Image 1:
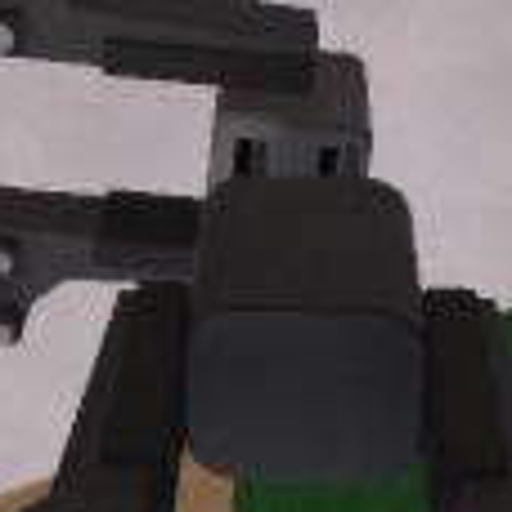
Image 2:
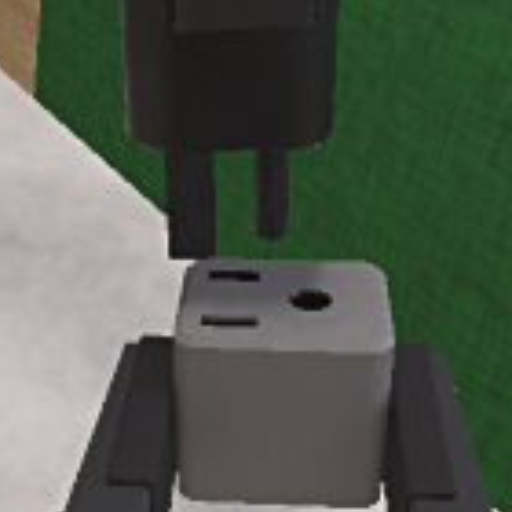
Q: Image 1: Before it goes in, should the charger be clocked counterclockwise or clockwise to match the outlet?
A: clockwise
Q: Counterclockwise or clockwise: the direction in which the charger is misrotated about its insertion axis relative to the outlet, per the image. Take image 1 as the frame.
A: counterclockwise
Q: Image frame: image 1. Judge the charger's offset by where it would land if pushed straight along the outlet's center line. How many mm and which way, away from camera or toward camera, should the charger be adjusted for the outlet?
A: 5.5 mm away from the camera.
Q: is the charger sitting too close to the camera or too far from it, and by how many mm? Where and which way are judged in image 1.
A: too close to the camera, 5.5 mm
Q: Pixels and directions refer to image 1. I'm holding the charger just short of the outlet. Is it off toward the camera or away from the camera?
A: It's off toward the camera.
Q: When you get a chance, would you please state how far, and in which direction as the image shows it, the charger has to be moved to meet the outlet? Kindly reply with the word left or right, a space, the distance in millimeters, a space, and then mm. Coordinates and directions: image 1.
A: left 3.5 mm
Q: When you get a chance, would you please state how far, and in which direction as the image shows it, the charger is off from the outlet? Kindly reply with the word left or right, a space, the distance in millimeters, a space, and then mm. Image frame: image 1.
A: right 3.5 mm
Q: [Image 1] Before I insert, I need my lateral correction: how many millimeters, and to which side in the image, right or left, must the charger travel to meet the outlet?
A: 3.5 mm, left
